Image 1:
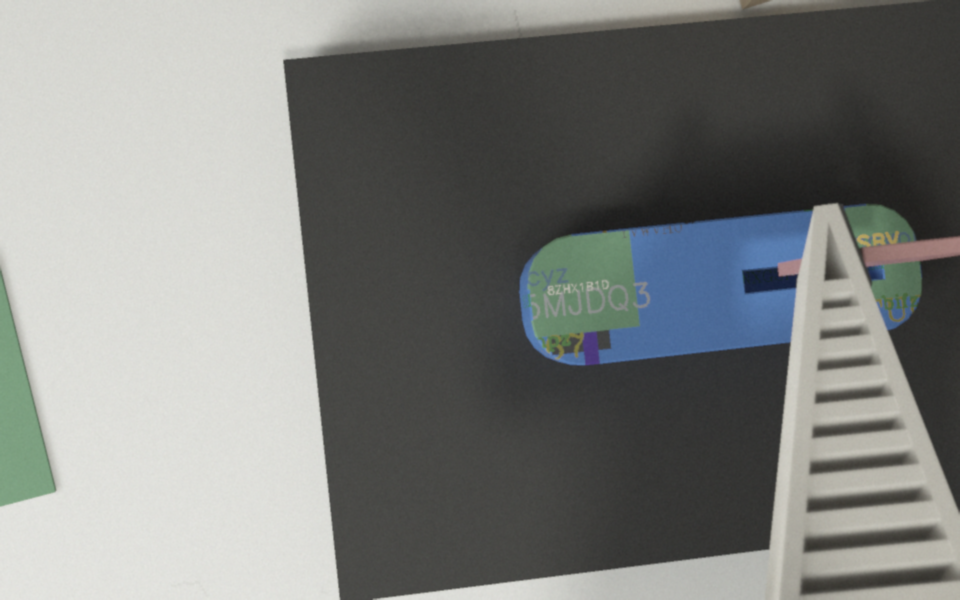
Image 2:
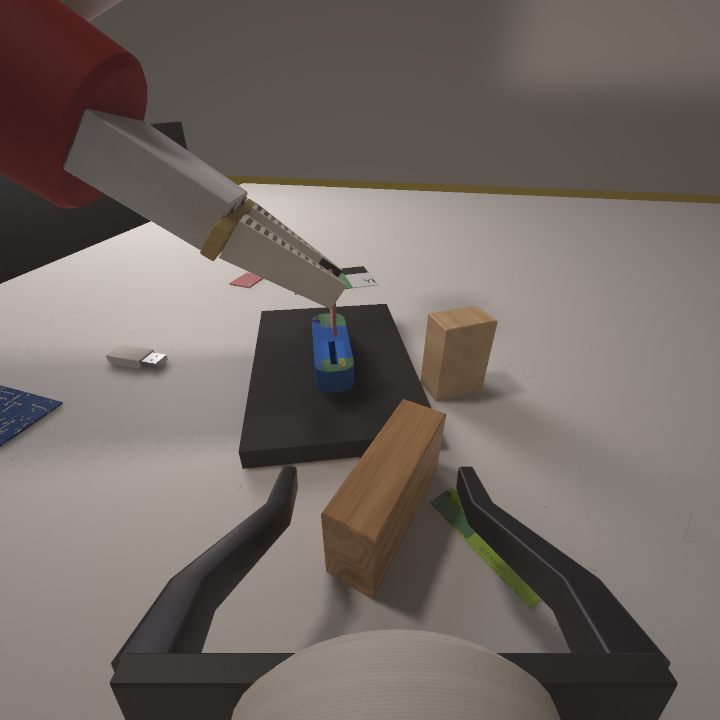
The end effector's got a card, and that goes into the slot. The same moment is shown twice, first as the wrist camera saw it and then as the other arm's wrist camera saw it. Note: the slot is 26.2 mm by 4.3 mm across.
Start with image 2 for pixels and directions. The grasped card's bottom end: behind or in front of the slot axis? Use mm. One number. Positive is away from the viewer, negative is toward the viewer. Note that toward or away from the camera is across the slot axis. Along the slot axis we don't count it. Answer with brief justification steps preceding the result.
Image 2: leading end at (333, 326), slot at (333, 352)
Image 1: leading end at (848, 262), slot at (813, 273)
Let g be the gap along the axis, d the offset away from image 2's camera, and s the offset to the right in image 2
s ≈ 1.0 mm
In image 2 it looks 15.5 mm out along the axis: 0.84 g + 0.55 d = 15.5
In image 1 it looks 5.7 mm out along the axis: 0.38 g - 0.92 d + 0.09 s = 5.7
Solving: g = 17.7 mm, d = 1.2 mm
Final answer: 1.2
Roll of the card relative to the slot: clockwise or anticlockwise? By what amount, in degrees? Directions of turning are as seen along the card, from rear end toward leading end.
0°
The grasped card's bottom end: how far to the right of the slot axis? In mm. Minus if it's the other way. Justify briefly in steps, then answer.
Leading end at (333, 326), slot at (333, 352)
Gap along the axis ≈ 17.7 mm
Pushed straight in, it lands at (334, 351)
Its miss has a component of 1.6 px to the right
Scale that way ≈ 1.59 px/mm
Offset = 1.6 / 1.59 = 1.0 mm
Final answer: 1.0
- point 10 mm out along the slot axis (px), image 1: (836, 270)
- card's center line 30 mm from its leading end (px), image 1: (942, 246)
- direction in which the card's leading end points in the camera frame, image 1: [-0.06, 0.03, 1.00]
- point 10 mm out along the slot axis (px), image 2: (332, 338)
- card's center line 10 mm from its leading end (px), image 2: (333, 311)
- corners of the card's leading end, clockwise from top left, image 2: (330, 317), (333, 317), (337, 336), (333, 337)
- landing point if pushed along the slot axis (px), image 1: (807, 268)
